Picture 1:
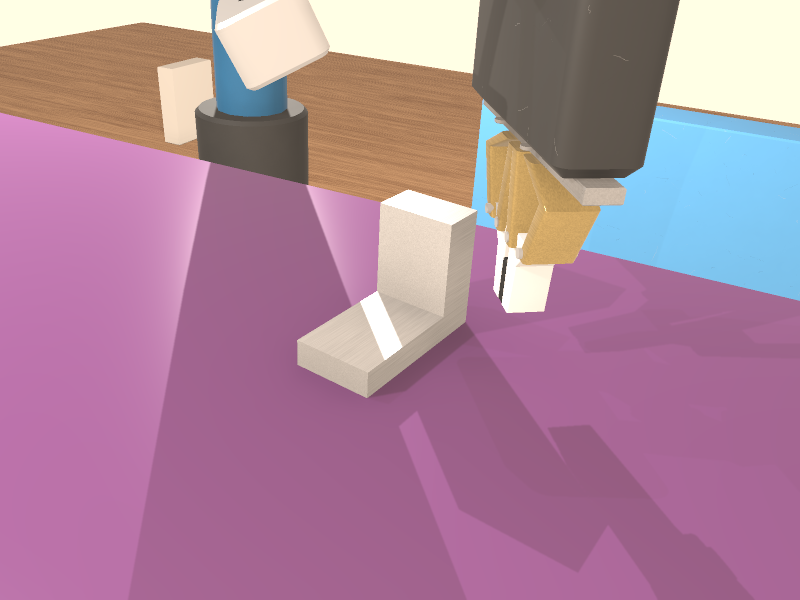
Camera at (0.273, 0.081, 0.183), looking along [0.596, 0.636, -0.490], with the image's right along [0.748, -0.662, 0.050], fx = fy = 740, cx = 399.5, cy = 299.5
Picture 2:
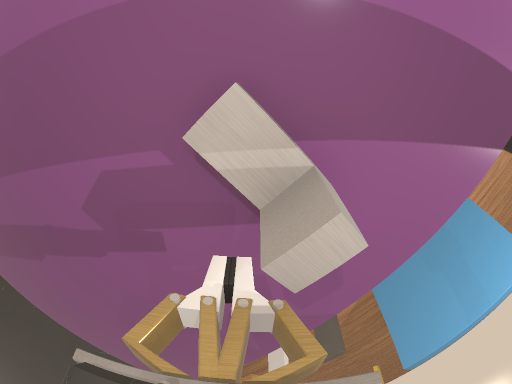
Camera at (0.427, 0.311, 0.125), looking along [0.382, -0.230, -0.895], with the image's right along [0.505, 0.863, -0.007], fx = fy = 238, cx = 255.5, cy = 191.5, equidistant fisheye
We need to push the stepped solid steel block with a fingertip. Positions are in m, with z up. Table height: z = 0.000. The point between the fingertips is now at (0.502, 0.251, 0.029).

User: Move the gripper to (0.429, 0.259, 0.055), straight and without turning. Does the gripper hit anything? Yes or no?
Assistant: No

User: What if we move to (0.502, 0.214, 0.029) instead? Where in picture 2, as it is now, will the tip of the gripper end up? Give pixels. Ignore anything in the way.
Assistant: (184, 285)
